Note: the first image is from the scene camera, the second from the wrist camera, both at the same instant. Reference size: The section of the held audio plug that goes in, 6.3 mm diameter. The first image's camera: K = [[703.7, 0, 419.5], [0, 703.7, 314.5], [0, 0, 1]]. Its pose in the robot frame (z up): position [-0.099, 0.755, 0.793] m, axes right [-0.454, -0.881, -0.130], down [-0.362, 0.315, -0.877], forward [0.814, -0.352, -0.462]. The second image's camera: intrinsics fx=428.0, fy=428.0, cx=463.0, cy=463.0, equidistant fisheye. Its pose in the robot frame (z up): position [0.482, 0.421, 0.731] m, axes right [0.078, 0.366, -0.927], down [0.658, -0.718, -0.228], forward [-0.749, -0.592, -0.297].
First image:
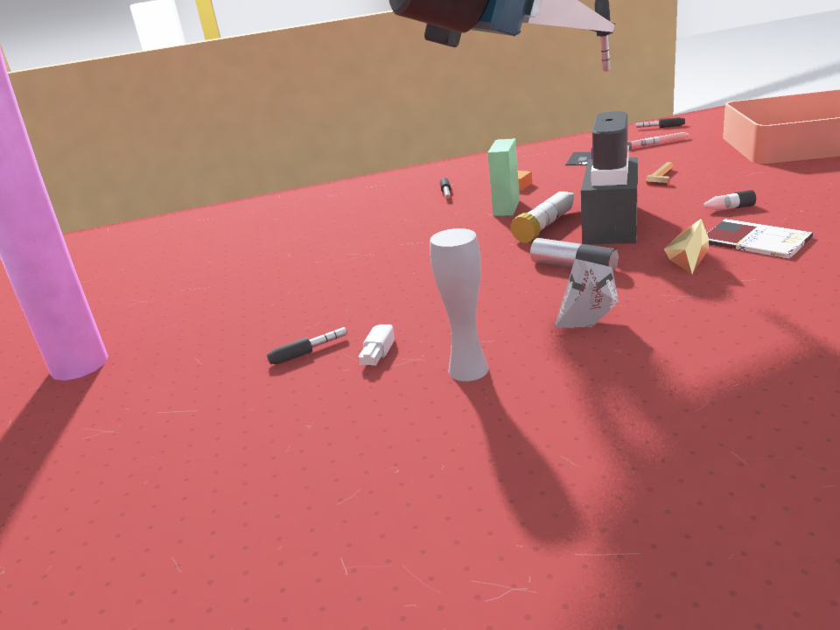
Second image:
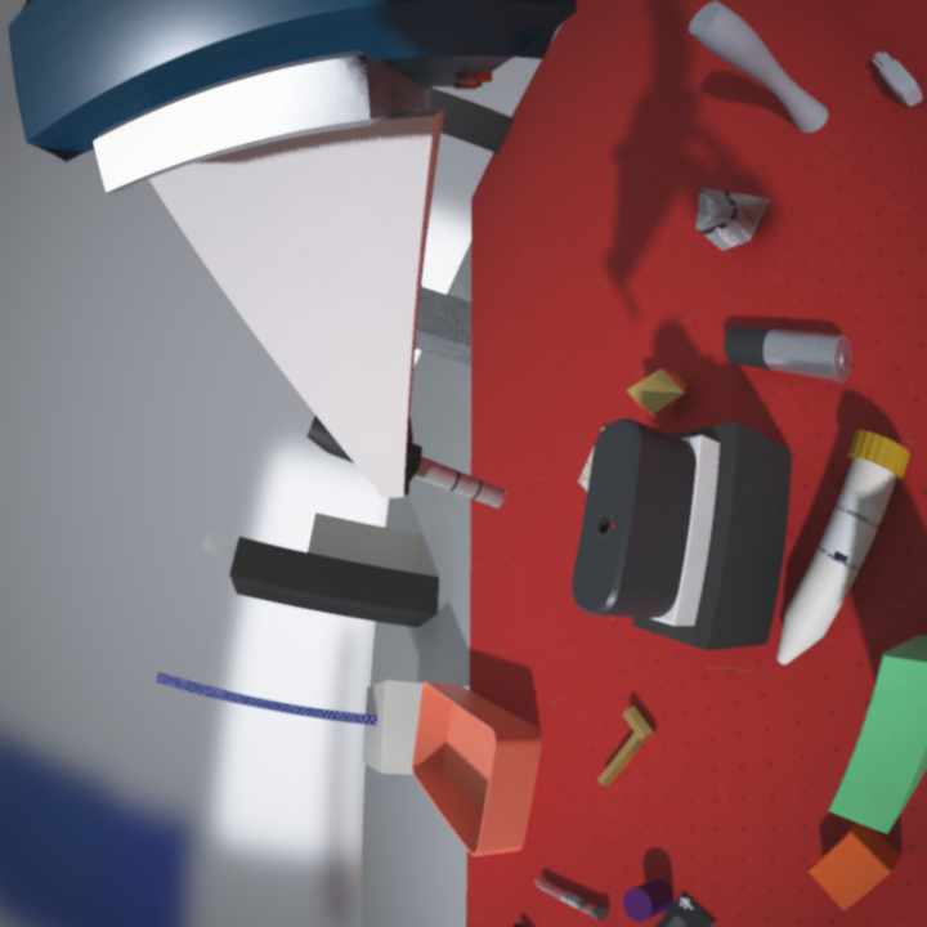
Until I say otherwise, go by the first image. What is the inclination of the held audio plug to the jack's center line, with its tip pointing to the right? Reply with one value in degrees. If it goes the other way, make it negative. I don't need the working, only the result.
3
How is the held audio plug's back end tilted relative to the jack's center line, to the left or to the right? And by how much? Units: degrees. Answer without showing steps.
Left, 3°
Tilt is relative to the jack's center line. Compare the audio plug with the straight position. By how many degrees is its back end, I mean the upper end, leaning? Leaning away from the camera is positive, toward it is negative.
-7°
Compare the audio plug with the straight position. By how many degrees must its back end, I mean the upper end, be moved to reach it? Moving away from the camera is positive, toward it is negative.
+7°
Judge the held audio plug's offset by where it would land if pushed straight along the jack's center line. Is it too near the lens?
Yes
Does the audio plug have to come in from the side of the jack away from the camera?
No
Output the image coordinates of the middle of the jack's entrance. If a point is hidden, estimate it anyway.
(608, 119)
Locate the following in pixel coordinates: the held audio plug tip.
(606, 70)
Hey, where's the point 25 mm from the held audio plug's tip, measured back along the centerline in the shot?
(604, 40)
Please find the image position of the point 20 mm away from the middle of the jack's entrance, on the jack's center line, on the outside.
(608, 96)
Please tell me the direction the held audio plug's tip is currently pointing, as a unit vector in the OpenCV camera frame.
[0.21, 0.81, 0.55]
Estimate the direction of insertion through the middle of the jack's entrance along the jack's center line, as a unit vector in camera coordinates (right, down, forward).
[0.13, 0.88, 0.46]
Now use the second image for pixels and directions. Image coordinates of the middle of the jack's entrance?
(604, 524)
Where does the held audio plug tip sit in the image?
(501, 499)
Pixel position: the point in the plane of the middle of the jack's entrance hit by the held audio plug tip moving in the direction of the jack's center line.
(607, 521)
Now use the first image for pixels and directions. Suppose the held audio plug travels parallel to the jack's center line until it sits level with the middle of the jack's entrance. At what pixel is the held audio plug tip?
(606, 120)
